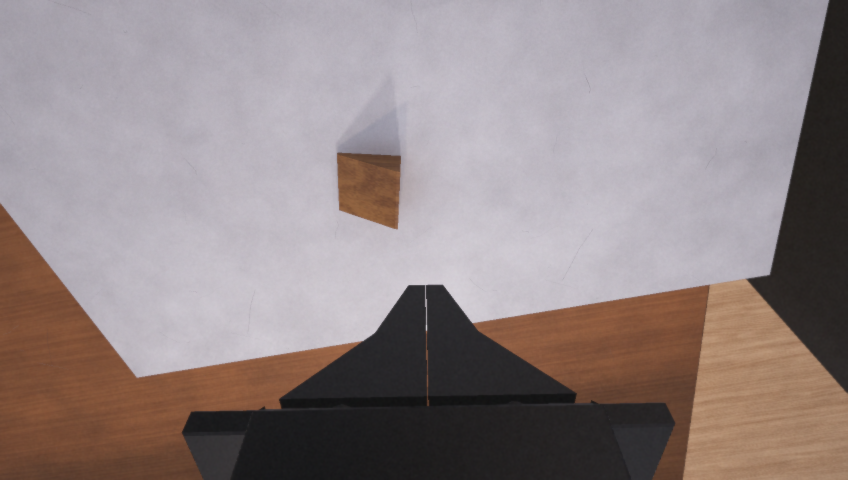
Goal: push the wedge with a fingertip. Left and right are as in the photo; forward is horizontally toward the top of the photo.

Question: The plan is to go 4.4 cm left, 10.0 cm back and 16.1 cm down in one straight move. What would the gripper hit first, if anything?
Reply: Nothing
